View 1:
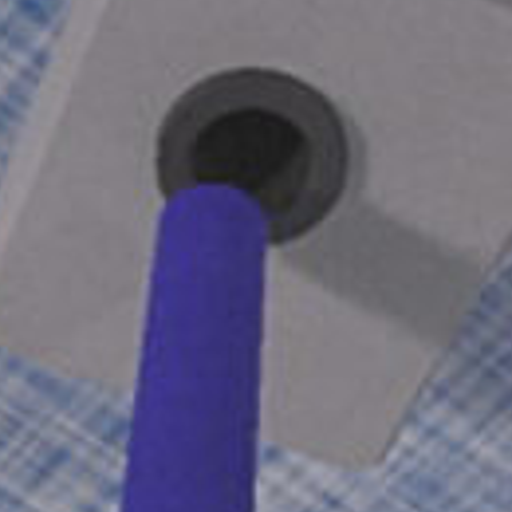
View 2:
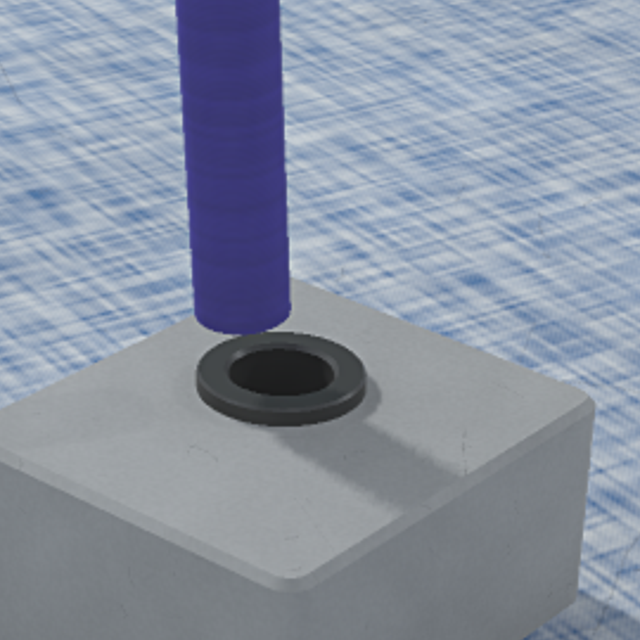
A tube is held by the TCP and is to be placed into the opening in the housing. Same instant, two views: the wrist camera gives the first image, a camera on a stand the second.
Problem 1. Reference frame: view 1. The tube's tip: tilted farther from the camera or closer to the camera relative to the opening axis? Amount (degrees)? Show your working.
Tip at [212, 231]
30 mm back along its center line: [198, 388]
If it were straight, that would be at [208, 371]
The difference has a component of 17.3 px farther from the camera
At about 7.88 px/mm, that's 17.3 / 7.88 = 2.2 mm
Its back end leans asin(2.2 / 30) = 4° that way, so its tip points closer to the camera
So: closer, 4°

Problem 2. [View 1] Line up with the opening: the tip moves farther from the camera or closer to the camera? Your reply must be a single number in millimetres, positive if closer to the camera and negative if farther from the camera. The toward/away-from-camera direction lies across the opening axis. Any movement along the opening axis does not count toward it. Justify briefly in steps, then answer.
View 1: tip at [212, 231], opening at [251, 165]
View 2: tip at [242, 310], opening at [281, 369]
Let g be the gap along the axis, d the offset away from view 1's camera, and s the offset to the right in view 1
s ≈ -4.7 mm
In view 1 it looks 7.7 mm out along the axis: 0.46 g + 0.89 d + 0.02 s = 7.7
In view 2 it looks 7.8 mm out along the axis: 0.89 g - 0.44 d - 0.13 s = 7.8
Solving: g = 9.9 mm, d = 3.6 mm
So: +3.6

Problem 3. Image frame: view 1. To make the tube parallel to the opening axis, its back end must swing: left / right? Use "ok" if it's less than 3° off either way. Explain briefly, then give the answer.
Tip at [212, 231]
30 mm back along its center line: [198, 388]
If it were straight, that would be at [208, 371]
The difference has a component of 10.4 px left
At about 9.49 px/mm, that's 10.4 / 9.49 = 1.1 mm
Its back end leans asin(1.1 / 30) = 2° that way, so its tip points right
So: ok
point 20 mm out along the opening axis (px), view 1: [252, 247]
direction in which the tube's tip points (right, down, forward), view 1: [0.06, -0.59, 0.81]
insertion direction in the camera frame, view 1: [0.02, -0.53, 0.85]
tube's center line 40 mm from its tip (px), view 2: [229, 36]
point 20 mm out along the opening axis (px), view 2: [285, 237]
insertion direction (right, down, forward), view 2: [-0.04, 0.86, 0.51]
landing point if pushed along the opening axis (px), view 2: [241, 375]
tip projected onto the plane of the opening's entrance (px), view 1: [213, 192]
